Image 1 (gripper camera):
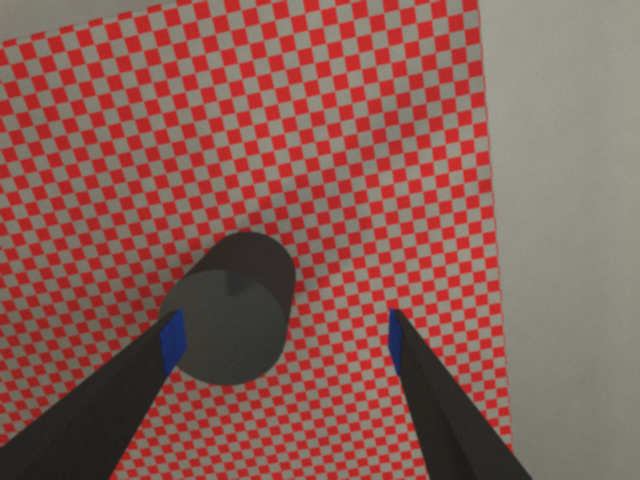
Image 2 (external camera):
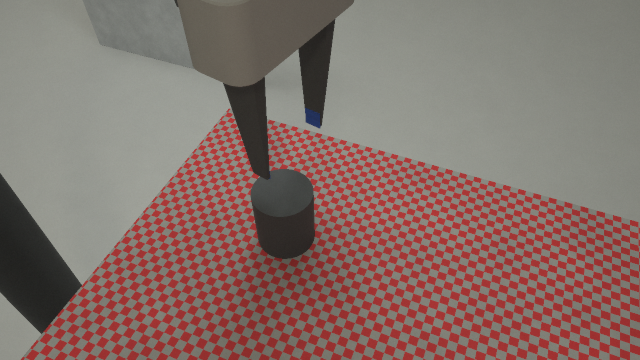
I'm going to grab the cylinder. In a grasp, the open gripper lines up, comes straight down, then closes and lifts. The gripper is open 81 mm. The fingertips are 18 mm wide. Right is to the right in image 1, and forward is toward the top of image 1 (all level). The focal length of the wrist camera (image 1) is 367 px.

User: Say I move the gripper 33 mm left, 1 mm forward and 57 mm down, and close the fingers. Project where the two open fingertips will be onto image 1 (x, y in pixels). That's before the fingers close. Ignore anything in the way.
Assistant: [161, 274] and [309, 273]

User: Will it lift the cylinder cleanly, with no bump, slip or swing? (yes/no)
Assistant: yes

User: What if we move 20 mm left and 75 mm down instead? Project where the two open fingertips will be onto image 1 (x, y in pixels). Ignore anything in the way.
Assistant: [195, 265] and [332, 264]

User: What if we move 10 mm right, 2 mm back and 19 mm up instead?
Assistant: [193, 359] and [425, 358]
